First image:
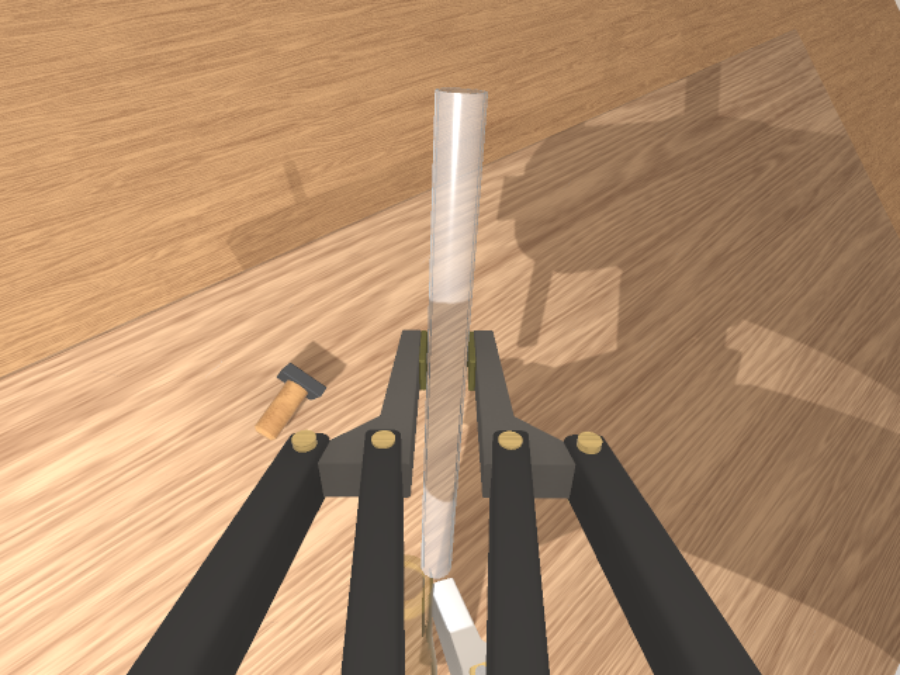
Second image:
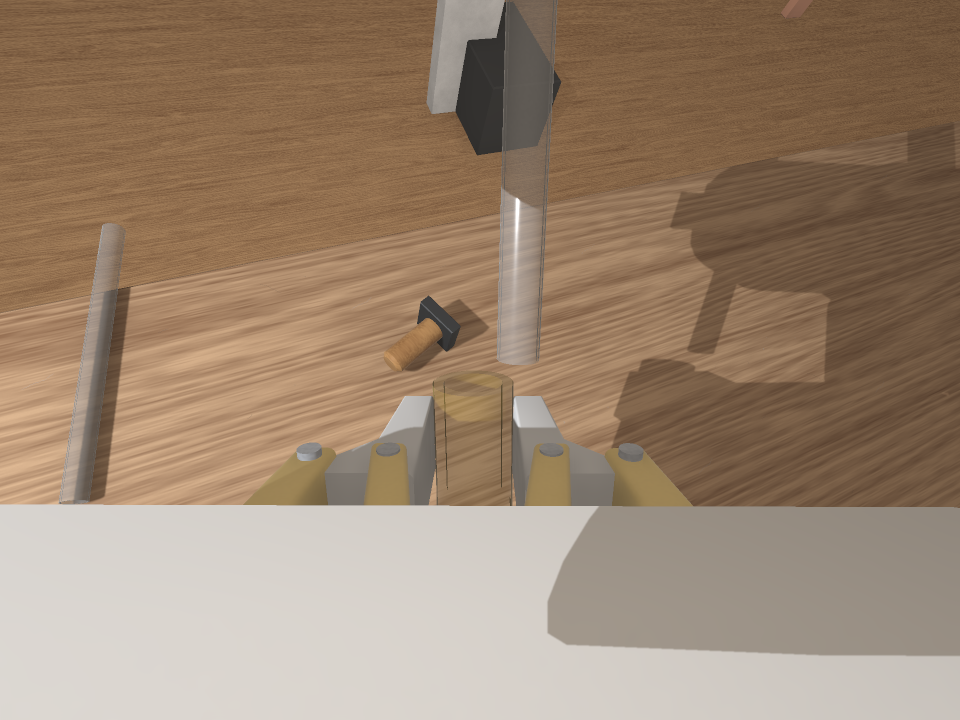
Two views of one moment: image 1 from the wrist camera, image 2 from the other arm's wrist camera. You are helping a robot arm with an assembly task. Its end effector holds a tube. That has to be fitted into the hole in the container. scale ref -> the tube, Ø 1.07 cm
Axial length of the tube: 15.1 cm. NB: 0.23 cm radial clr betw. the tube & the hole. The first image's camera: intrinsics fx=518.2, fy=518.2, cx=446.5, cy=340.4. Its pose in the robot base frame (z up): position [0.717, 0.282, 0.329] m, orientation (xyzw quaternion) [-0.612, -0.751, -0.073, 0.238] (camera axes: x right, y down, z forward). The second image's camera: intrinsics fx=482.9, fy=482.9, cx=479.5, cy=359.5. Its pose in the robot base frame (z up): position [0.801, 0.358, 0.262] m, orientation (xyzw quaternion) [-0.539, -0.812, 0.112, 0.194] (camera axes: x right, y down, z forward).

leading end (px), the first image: (436, 564)
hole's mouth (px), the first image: (403, 580)
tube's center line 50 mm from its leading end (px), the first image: (441, 459)
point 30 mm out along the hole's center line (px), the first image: (401, 524)
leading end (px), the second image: (517, 359)
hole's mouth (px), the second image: (473, 382)
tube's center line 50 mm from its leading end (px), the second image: (526, 145)
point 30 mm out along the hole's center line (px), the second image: (471, 266)
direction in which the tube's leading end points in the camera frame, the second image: [-0.02, 0.96, 0.27]
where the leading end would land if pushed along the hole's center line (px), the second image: (517, 384)
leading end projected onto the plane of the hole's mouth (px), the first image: (435, 576)
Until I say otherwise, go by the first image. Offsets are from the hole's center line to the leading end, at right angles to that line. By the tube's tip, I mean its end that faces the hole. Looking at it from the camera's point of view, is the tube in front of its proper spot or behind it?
behind
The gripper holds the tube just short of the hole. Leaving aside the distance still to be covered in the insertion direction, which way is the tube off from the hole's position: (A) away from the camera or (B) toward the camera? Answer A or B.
A
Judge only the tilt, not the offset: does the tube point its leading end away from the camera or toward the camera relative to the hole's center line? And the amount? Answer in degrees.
0°
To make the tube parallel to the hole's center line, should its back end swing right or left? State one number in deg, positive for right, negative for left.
-1
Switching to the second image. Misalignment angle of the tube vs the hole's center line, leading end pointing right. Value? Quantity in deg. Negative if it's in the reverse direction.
-1
